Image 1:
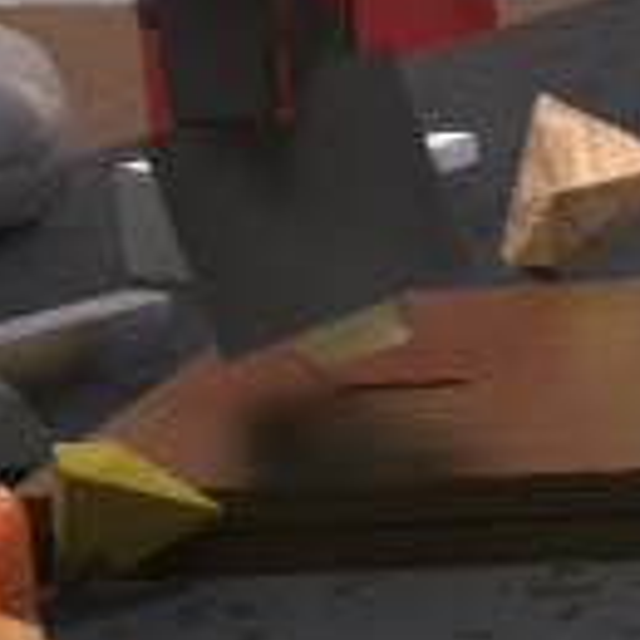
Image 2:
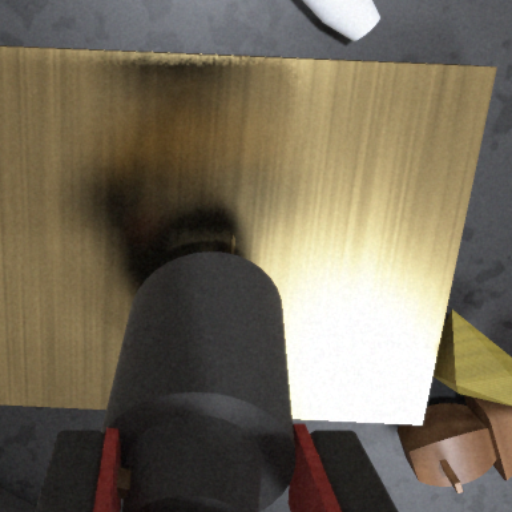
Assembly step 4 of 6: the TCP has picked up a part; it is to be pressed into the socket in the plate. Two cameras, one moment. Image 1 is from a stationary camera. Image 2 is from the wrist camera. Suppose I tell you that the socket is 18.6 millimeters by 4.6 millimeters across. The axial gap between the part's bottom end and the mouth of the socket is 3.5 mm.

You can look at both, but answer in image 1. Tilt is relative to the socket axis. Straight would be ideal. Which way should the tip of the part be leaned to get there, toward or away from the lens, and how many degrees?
Away from the lens, 10°
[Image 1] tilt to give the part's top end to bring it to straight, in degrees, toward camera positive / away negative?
+10°
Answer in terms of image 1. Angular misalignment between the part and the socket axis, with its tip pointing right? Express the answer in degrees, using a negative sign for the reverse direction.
+15
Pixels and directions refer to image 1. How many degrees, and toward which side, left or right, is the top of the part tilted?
15 degrees, left
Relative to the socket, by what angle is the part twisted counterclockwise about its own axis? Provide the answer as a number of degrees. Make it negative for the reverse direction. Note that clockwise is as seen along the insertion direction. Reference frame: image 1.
-16
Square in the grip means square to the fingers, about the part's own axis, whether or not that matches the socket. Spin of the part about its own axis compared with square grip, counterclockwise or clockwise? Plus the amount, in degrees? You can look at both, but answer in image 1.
clockwise, 17°
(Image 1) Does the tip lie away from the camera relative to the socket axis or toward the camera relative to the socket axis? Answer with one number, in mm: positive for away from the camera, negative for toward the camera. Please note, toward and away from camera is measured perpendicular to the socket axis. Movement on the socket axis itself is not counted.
+5
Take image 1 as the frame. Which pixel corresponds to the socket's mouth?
(402,385)
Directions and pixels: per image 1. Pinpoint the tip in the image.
(364,355)
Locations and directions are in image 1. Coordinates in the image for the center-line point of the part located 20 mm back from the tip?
(309,213)
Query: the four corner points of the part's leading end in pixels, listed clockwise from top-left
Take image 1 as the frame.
(308,376), (323,370), (420,334), (405,340)
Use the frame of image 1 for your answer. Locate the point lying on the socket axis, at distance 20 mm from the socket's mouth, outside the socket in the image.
(385,235)
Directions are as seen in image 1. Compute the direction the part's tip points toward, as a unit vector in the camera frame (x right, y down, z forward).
[0.36, 0.93, -0.07]
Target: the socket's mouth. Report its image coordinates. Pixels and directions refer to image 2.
(222,271)
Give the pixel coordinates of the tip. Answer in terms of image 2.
(205,302)
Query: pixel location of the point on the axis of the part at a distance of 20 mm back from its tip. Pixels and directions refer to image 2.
(199,379)
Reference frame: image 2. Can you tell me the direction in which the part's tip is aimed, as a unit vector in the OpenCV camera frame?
[0.12, -0.55, 0.83]
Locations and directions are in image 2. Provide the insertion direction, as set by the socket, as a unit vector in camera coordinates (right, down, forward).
[0.02, -0.29, 0.96]
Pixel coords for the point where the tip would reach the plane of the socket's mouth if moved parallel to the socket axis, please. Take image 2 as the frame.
(204,295)
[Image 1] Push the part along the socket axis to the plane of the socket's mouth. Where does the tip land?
(367,381)
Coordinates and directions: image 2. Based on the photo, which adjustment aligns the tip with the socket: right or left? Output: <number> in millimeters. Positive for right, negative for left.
+5
